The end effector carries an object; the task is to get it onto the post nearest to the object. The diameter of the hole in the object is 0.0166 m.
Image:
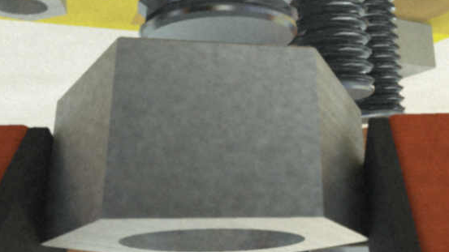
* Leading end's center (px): (217, 103)
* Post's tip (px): (221, 41)
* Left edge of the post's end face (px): (147, 44)
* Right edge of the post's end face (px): (292, 38)
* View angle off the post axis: 73 degrees
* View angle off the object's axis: 68 degrees
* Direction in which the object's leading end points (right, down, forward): [-0.04, -0.95, 0.31]
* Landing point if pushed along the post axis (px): (212, 42)
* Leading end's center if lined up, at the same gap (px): (225, 103)

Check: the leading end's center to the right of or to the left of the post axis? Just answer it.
Left

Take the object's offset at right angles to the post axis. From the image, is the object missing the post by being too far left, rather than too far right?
Yes

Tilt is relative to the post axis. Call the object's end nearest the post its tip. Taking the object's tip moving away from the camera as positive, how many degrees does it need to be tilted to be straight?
-12°

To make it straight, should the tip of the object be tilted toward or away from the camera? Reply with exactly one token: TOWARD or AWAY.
TOWARD
